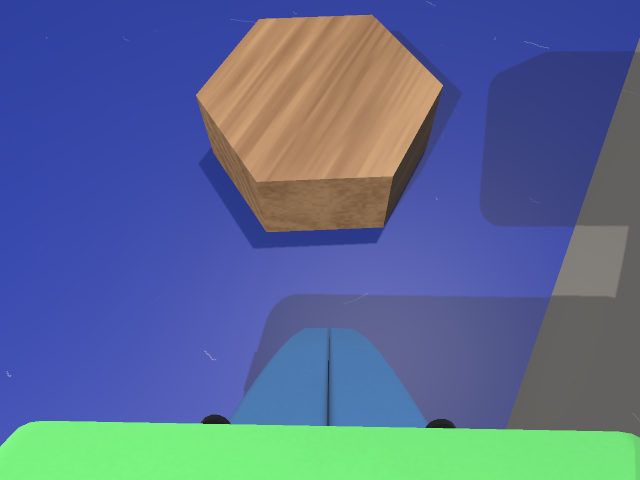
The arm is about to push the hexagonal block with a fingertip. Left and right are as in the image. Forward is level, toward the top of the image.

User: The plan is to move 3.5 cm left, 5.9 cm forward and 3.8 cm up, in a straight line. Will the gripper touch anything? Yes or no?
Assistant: No

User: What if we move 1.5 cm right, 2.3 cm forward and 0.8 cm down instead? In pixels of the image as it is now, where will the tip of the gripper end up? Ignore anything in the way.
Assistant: (378, 272)

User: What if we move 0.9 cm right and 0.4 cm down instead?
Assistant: (362, 340)
